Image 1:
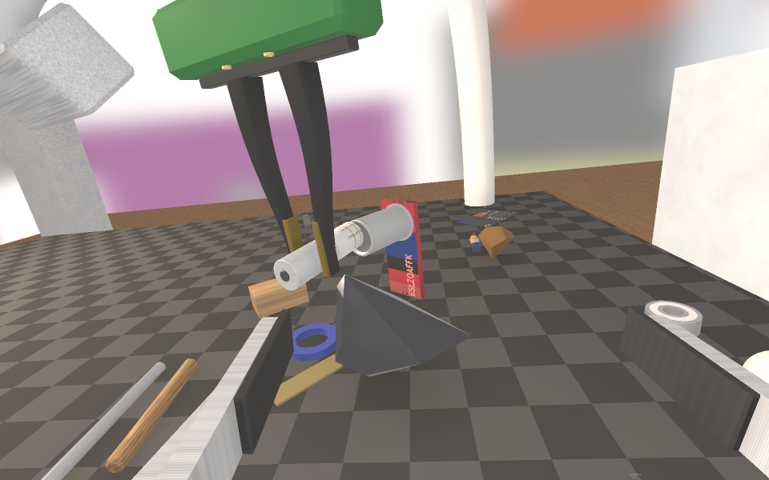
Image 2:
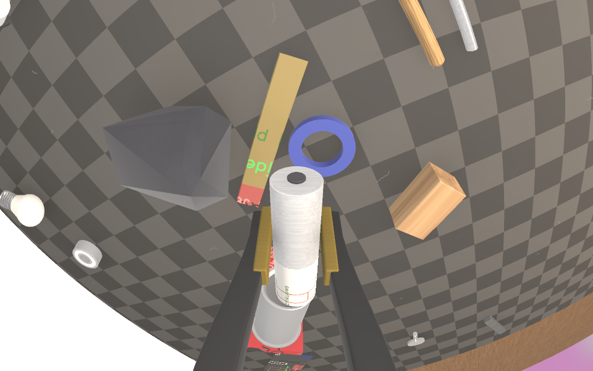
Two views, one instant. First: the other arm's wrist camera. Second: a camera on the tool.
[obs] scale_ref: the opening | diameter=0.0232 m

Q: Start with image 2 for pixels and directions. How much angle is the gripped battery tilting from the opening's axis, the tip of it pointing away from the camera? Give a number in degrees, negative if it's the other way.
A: -1
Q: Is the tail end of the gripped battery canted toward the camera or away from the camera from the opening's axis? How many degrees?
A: 1 degree away
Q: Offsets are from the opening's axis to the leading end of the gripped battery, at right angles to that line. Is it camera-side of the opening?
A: Yes.
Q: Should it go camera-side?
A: No.
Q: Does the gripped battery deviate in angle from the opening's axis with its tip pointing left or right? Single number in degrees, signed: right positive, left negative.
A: 10
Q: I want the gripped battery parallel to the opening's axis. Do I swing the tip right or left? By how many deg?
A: 10 degrees left
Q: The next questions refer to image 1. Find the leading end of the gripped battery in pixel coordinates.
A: x=352, y=234
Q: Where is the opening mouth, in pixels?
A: x=358, y=238
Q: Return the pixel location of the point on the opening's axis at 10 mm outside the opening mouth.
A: x=348, y=242
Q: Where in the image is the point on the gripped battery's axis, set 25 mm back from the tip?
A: x=331, y=247
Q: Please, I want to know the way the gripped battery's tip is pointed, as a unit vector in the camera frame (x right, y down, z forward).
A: [0.51, -0.37, 0.77]
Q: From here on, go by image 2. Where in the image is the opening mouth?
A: x=287, y=286
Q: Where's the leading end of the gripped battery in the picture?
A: x=295, y=290
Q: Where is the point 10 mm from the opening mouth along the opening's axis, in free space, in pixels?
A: x=290, y=276
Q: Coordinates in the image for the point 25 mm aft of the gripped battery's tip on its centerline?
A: x=295, y=259
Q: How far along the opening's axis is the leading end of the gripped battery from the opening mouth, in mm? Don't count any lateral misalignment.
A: 1.8 mm
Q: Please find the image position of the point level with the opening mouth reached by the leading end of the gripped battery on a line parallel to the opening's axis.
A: x=295, y=292
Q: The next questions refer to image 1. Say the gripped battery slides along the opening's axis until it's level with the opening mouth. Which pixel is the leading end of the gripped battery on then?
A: x=354, y=233
